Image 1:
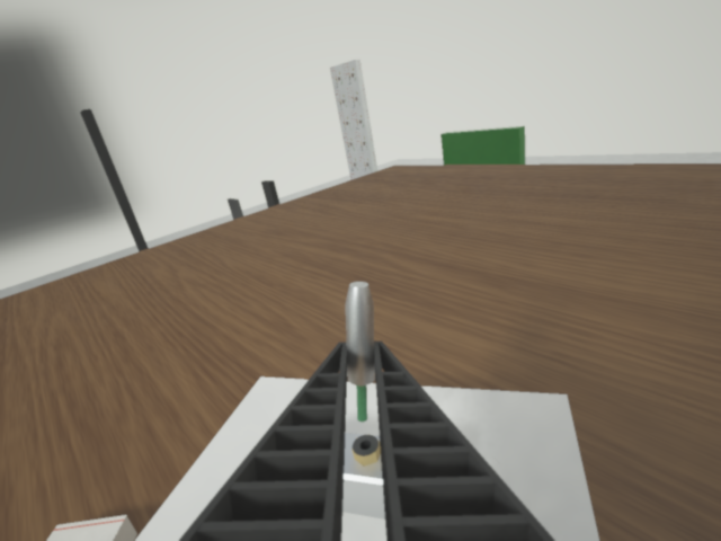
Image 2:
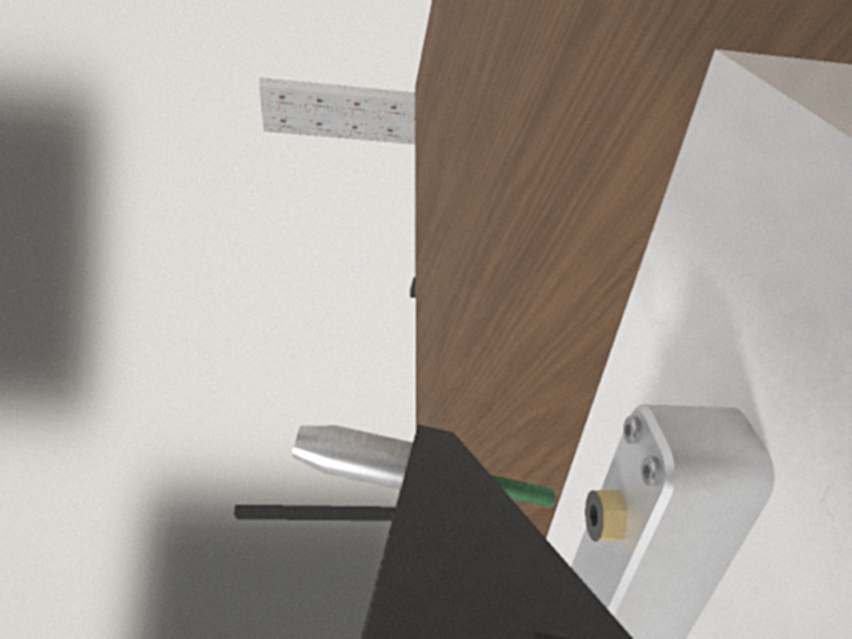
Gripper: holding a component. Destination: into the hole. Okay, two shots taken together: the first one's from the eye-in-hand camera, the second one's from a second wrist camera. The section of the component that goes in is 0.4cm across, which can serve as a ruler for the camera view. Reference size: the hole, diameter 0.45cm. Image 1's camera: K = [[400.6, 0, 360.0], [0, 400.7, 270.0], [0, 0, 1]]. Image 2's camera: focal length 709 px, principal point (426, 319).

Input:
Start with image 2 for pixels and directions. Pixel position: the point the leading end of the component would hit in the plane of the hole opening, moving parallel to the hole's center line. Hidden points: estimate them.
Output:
(584, 498)

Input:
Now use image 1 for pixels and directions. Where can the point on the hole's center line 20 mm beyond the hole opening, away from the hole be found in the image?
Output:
(355, 403)

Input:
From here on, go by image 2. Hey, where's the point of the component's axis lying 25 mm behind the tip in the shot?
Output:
(437, 472)

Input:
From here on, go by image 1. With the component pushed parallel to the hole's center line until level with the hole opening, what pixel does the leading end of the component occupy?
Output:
(365, 432)

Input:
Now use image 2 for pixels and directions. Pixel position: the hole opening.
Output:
(594, 515)

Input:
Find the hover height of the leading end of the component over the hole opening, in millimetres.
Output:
6.6 mm

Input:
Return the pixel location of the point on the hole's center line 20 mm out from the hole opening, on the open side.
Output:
(497, 514)

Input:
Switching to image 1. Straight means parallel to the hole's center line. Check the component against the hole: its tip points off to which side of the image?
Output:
Left

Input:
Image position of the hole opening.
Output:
(365, 445)

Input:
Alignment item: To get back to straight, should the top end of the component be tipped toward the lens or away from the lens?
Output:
The top end should be tipped 5° toward the lens.

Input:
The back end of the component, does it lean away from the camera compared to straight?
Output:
Yes

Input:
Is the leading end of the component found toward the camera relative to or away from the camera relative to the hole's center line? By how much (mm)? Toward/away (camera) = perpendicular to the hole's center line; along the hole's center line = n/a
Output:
away, 5.8 mm

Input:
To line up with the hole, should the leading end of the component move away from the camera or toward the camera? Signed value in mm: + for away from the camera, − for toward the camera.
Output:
-5.8

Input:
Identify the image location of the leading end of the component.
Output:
(362, 419)

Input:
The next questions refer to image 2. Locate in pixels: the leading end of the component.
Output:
(553, 498)

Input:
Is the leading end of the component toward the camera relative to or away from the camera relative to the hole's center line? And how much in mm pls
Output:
away, 4.9 mm

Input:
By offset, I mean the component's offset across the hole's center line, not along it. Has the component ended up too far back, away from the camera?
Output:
Yes

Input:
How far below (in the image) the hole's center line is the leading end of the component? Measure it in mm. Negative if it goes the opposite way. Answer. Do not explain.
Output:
-3.3
